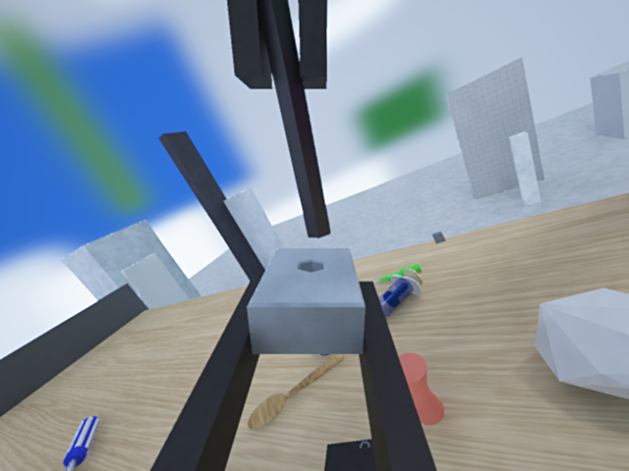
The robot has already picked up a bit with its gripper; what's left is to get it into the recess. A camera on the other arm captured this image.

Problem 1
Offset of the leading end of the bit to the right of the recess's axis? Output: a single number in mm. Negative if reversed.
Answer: +2.9
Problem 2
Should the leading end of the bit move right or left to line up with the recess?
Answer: Left
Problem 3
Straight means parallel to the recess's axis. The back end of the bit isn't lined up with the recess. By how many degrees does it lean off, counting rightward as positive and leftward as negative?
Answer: -10.4°
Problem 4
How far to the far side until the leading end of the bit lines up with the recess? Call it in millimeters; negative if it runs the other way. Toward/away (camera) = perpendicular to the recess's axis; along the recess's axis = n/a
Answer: 0.0
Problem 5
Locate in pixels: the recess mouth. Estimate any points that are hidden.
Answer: (311, 265)
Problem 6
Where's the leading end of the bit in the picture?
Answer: (319, 234)
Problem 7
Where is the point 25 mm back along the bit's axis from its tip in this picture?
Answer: (304, 156)
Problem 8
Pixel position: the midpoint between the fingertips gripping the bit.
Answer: (285, 83)
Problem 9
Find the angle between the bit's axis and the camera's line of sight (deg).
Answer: 72.4°
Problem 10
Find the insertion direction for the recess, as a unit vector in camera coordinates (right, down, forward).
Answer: [0.00, 0.95, 0.32]
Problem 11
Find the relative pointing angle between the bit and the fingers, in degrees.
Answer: 10.4°
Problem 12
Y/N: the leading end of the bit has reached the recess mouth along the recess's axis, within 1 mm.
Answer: No
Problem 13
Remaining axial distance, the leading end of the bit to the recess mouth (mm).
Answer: 11.2 mm
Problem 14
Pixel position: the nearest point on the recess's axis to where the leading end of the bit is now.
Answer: (310, 234)
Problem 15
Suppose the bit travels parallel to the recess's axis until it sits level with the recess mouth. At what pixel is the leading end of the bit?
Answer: (320, 265)
